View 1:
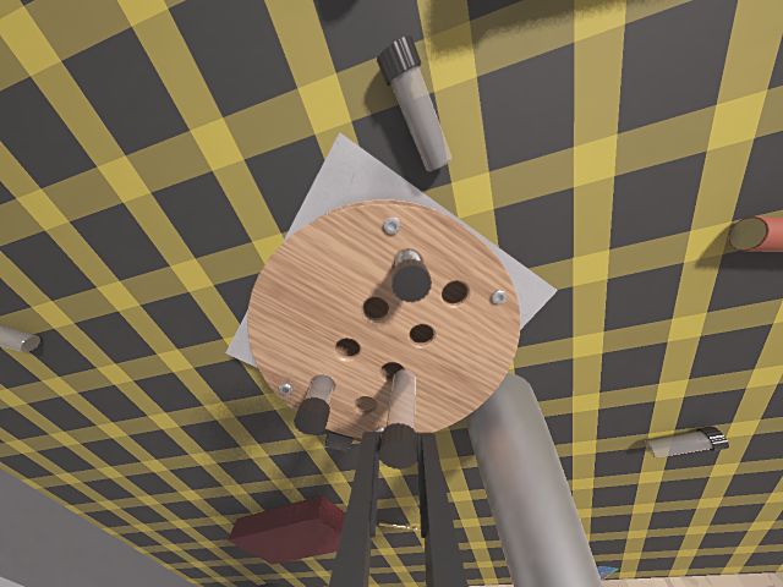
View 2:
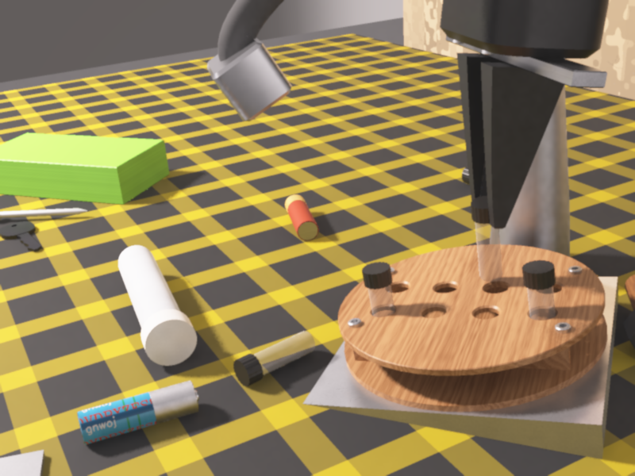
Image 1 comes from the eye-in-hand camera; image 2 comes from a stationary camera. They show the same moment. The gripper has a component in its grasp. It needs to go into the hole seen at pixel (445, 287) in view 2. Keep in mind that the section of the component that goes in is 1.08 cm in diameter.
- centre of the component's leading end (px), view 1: (404, 378)
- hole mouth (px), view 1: (421, 336)
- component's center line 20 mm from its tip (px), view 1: (401, 410)
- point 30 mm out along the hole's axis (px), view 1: (430, 380)
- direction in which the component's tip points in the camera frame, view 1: [0.08, -0.39, 0.92]
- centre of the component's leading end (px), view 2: (491, 276)
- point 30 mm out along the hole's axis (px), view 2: (437, 231)
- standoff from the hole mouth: 3 mm
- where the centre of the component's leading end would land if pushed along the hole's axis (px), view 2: (491, 282)
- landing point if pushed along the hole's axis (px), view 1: (404, 373)
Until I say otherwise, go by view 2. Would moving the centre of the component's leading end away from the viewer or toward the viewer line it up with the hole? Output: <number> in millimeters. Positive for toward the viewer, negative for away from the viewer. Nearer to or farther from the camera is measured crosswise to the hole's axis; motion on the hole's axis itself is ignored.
-1
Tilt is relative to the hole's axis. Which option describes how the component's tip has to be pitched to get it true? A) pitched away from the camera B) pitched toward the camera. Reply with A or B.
B
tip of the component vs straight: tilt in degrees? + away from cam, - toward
+6°
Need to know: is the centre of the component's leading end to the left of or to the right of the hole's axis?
right
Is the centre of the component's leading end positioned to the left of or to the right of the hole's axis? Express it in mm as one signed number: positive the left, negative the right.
-22
